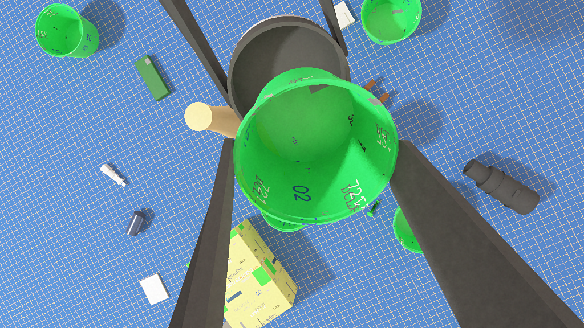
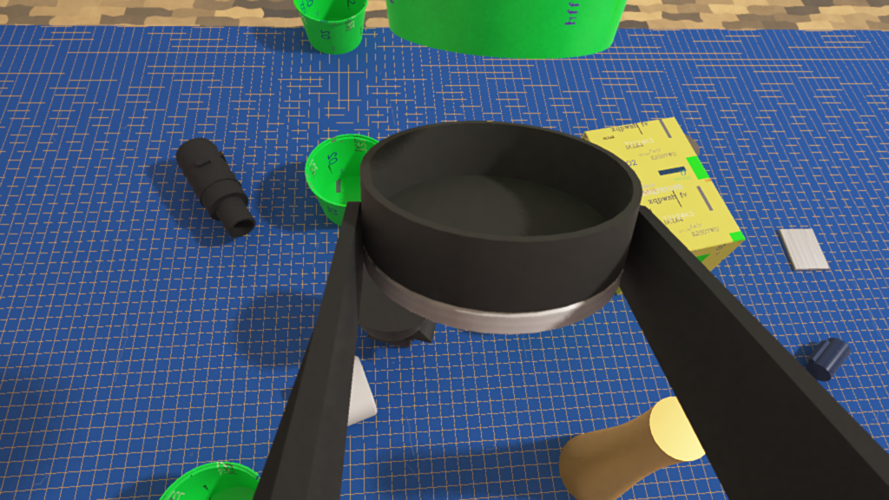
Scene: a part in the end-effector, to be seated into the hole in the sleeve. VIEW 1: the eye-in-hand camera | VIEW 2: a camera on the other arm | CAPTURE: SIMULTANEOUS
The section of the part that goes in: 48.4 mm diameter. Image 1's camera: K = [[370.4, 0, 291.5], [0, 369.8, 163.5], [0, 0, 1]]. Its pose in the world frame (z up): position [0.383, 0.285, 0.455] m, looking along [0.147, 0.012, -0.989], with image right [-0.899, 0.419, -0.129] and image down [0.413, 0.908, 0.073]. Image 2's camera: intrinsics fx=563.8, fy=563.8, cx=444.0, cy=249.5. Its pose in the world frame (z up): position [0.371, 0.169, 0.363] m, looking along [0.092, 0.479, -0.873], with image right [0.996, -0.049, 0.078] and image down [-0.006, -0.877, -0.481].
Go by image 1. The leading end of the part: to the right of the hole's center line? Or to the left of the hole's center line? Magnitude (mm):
Right, 3.0 mm

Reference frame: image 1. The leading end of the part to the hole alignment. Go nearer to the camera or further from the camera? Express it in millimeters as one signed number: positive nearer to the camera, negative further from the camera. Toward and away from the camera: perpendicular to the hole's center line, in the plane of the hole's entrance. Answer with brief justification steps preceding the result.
Image 1: leading end at [304, 118], hole at [289, 86]
Image 2: leading end at [499, 30], hole at [499, 168]
Let g be the gap along the axis, d the offset away from image 1's camera, and s the offset to the right in image 1
s ≈ 3.0 mm
In image 1 it looks 15.9 mm out along the axis: 0.32 g + 0.95 d - 0.02 s = 15.9
In image 2 it looks 30.0 mm out along the axis: 0.91 g + 0.41 d - 0.01 s = 30.0
Solving: g = 30.0 mm, d = 6.7 mm
Final answer: +6.7

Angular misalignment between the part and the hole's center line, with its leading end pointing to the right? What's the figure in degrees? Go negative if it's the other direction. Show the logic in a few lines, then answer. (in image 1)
Leading end at [304, 118]
30 mm back along its center line: [312, 147]
If it were straight, that would be at [313, 147]
The difference has a component of 0.4 px to the left
At about 2.49 px/mm, that's 0.4 / 2.49 = 0.2 mm
Its back end leans asin(0.2 / 30) = 0° that way
Final answer: 0
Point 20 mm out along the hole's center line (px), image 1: [293, 99]
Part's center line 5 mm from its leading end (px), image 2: [502, 6]
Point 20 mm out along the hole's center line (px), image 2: [508, 84]
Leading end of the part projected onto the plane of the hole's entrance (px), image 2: [488, 156]
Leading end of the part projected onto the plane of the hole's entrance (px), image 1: [298, 96]
